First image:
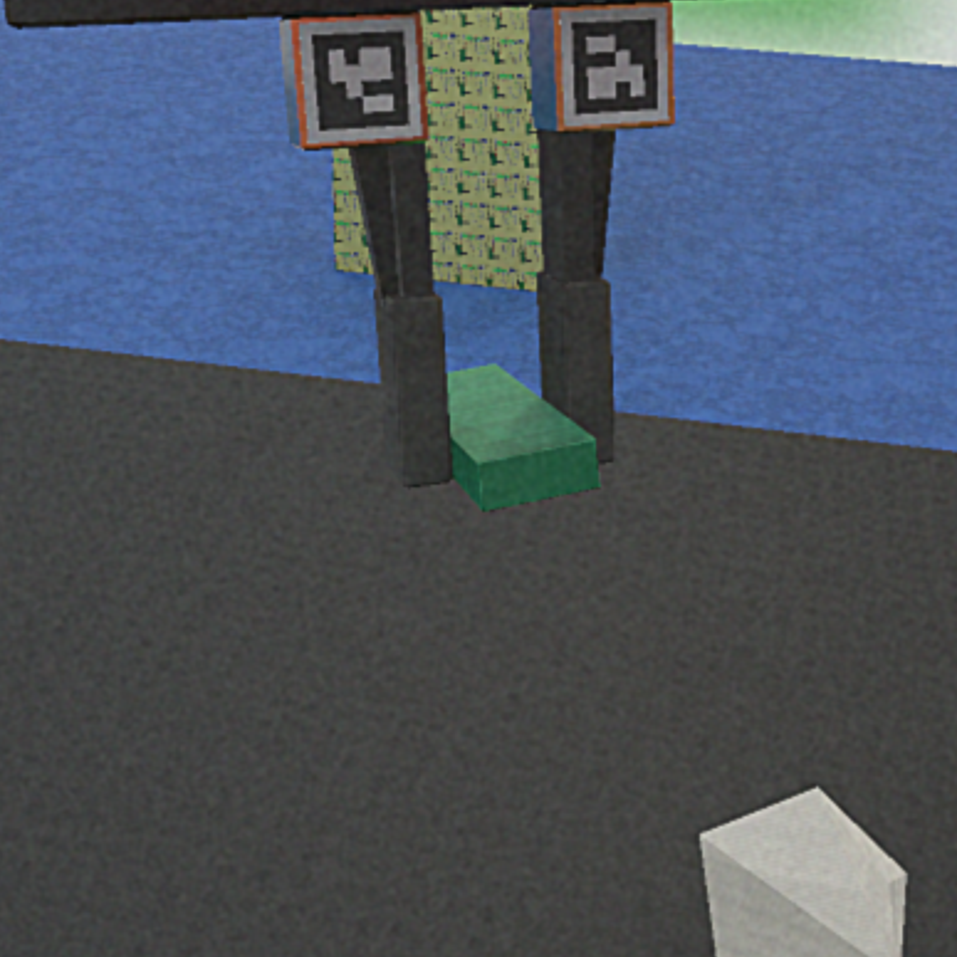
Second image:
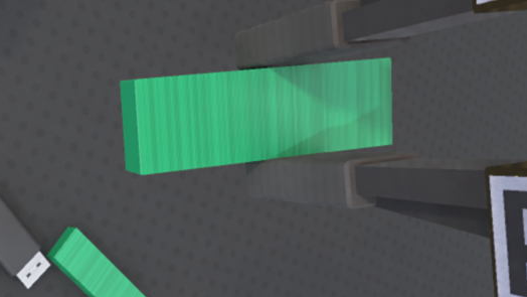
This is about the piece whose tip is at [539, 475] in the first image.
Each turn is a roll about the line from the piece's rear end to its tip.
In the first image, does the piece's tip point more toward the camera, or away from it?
Toward
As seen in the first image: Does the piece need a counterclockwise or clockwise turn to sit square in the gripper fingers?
Clockwise
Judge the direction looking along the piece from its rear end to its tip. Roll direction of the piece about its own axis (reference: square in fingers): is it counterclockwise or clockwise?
Clockwise
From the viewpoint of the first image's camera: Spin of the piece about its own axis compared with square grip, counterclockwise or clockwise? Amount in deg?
4° counterclockwise
